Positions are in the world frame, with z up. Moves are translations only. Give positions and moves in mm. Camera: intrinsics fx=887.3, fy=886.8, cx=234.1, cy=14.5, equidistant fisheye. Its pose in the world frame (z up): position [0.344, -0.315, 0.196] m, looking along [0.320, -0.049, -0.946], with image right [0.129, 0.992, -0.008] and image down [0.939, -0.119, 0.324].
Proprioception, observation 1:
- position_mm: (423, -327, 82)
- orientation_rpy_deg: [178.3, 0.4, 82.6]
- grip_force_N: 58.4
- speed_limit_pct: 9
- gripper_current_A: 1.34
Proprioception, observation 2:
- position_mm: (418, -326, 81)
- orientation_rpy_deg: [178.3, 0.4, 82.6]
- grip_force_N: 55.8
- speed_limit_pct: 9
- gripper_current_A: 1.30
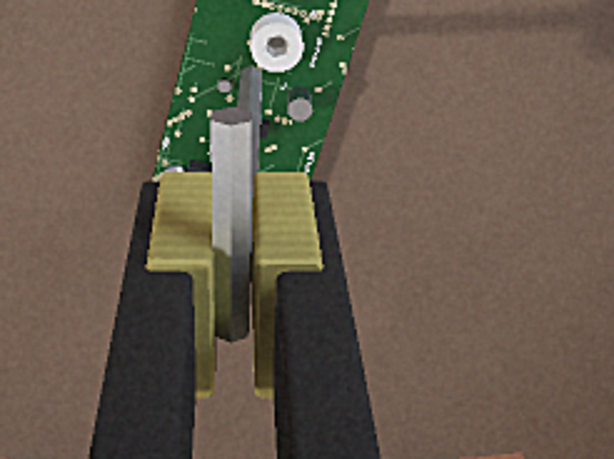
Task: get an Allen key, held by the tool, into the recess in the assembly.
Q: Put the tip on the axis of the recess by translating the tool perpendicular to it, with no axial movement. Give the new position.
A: (418, -320, 81)
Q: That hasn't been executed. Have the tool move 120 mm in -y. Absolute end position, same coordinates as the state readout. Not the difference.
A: (418, -446, 81)
